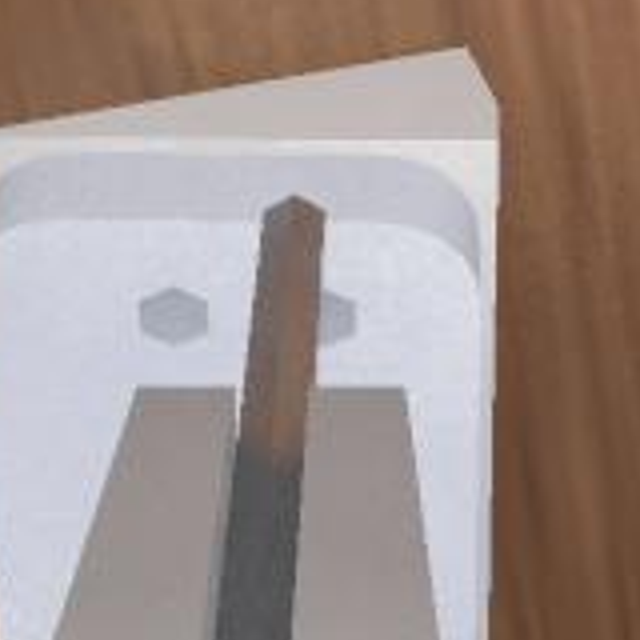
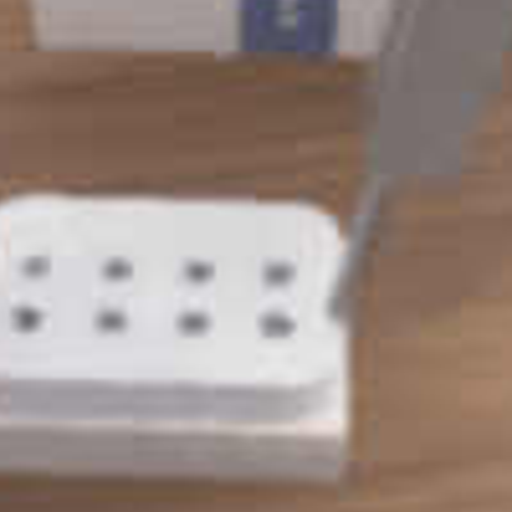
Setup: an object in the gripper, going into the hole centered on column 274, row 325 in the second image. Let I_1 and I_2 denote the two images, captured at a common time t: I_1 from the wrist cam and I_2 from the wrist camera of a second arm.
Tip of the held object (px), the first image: (294, 224)
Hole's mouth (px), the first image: (321, 318)
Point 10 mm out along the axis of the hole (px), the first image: (316, 415)
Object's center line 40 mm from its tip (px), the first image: (265, 554)
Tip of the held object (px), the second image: (341, 315)
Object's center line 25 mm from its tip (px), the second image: (388, 180)
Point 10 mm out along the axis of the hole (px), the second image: (275, 271)
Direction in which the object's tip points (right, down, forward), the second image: [-0.22, 0.65, 0.73]
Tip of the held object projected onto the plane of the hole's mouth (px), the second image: (340, 319)
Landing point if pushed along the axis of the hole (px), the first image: (295, 219)
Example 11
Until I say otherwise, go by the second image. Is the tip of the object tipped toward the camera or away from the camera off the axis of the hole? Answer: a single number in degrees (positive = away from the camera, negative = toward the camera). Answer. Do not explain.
1
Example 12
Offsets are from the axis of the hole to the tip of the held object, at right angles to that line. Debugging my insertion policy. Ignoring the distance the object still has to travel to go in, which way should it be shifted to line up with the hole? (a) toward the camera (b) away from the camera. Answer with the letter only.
a
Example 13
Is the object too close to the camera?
No.
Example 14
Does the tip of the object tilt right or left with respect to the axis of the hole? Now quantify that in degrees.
Left, 12°
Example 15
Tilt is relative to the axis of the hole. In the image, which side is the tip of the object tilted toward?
Left
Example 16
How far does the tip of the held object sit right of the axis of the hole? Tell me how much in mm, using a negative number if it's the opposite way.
9
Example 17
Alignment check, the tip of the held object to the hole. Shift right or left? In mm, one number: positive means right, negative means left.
-9
